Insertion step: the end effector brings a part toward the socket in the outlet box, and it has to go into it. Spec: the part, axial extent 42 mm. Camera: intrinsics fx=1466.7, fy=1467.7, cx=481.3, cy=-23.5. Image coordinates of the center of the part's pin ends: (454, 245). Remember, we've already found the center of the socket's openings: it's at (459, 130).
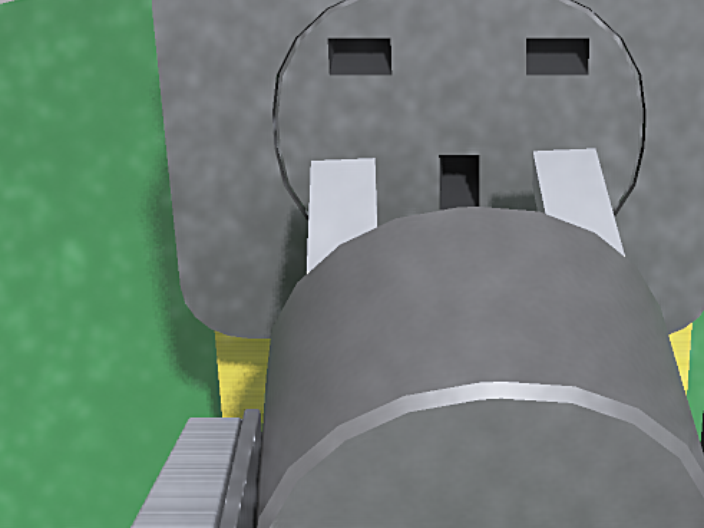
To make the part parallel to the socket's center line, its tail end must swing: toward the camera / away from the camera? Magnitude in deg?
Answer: toward, 2°
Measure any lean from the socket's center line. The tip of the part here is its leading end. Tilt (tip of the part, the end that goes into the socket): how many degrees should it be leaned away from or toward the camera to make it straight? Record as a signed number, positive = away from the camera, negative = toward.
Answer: 2°
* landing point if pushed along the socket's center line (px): (457, 151)
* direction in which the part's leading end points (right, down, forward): [-0.08, -0.45, 0.89]
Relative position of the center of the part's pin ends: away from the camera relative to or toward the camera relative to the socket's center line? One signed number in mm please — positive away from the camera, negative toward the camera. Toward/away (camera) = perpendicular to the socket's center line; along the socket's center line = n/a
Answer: 2.7
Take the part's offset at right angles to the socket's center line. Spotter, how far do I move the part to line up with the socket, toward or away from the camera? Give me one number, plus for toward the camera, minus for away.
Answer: +2.7 mm
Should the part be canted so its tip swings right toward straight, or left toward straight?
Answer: Right
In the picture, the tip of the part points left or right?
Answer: left
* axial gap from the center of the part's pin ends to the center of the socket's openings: 18.7 mm
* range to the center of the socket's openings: 16.8 cm
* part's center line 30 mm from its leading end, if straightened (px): (448, 450)
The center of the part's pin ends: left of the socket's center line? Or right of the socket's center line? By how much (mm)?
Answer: left, 0.1 mm
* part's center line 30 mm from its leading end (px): (477, 461)
